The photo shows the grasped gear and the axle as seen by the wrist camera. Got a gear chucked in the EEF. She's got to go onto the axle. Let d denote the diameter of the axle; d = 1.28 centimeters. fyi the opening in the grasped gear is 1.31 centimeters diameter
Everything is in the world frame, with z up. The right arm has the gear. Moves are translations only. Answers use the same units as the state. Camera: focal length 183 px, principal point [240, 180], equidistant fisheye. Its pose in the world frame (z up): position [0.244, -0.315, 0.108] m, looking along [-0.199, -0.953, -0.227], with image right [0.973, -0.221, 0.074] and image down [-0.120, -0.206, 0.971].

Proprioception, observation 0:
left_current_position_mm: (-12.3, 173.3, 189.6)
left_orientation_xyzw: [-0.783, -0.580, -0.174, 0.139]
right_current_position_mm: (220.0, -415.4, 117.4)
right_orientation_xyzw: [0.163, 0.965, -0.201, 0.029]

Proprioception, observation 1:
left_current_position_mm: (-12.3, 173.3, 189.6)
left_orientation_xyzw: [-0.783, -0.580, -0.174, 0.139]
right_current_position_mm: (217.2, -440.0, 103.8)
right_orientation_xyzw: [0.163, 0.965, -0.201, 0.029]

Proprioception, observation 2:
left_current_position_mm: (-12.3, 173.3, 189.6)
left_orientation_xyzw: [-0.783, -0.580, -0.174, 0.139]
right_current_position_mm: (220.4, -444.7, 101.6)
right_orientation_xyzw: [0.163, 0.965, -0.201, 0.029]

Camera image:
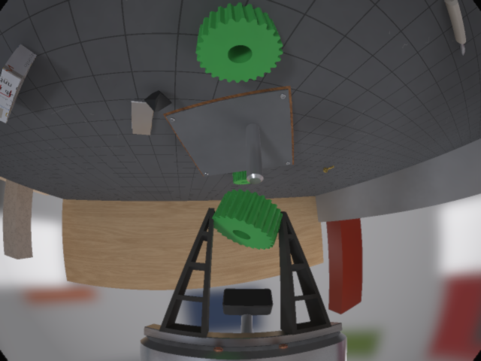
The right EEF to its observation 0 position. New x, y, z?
(220.0, -415.4, 117.4)
